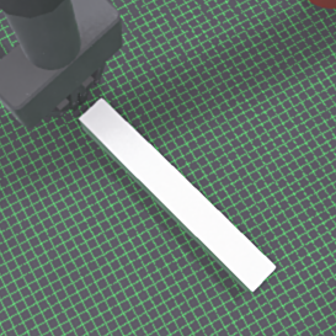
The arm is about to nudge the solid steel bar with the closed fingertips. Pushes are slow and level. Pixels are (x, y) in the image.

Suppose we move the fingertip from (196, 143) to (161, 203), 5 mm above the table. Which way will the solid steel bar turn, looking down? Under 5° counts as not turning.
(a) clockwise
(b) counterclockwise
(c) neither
b
